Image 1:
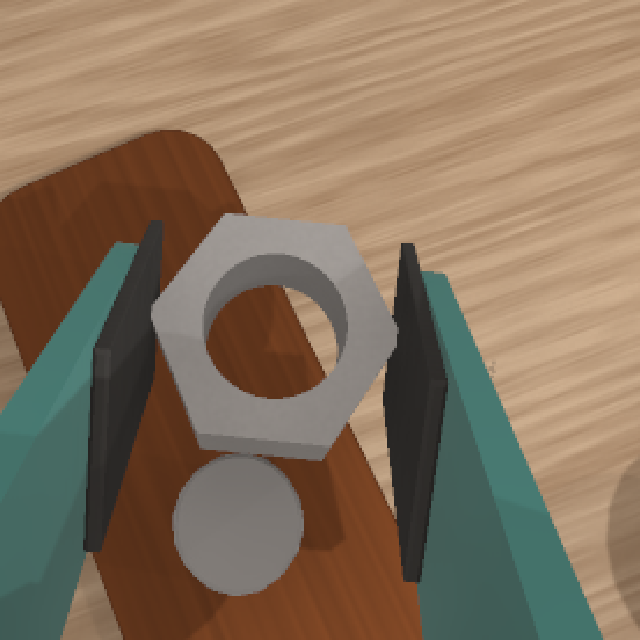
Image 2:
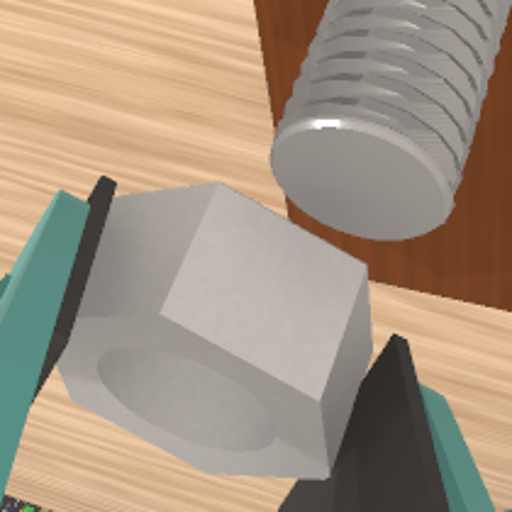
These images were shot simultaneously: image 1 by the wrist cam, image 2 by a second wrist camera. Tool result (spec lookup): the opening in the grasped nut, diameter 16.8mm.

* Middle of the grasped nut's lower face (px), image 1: (271, 349)
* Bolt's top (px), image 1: (238, 522)
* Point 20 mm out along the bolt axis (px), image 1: (236, 514)
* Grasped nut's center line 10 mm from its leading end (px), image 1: (274, 331)
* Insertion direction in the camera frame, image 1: [-0.04, 0.43, 0.90]
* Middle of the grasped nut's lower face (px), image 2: (238, 273)
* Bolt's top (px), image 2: (357, 186)
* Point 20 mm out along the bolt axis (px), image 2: (282, 400)
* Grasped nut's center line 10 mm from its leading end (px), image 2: (200, 365)
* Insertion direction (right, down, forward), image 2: [0.33, -0.71, 0.62]
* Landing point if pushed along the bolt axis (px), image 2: (240, 268)
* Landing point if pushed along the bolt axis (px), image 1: (271, 350)
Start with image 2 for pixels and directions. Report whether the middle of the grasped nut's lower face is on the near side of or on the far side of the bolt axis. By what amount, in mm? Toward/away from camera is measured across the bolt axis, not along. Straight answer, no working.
19.3 mm to the far side
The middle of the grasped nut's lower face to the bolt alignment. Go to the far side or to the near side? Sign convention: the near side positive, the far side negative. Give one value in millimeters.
19.3
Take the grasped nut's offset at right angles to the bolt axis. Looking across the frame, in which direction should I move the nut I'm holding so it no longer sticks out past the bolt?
To the right.
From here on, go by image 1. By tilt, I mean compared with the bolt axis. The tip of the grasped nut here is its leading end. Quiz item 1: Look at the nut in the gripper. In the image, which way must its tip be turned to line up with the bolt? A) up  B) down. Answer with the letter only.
A
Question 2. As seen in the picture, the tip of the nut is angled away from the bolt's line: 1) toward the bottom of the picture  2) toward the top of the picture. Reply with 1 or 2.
1
